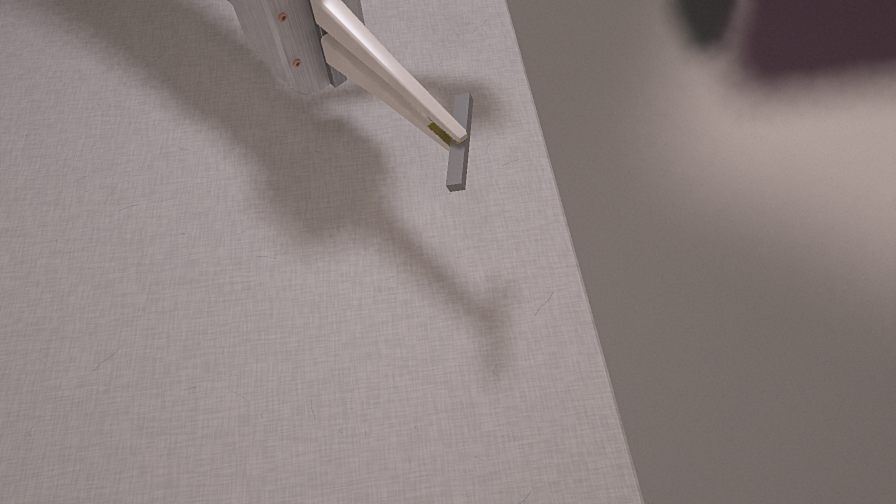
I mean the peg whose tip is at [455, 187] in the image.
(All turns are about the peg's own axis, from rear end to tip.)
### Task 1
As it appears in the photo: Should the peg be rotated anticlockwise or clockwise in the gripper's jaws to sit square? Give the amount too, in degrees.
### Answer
clockwise, 18.5°
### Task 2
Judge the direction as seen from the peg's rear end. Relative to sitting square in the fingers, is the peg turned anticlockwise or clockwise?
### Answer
clockwise
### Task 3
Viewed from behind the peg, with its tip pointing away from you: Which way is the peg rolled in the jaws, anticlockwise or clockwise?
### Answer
clockwise
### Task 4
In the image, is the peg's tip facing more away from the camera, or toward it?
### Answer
toward
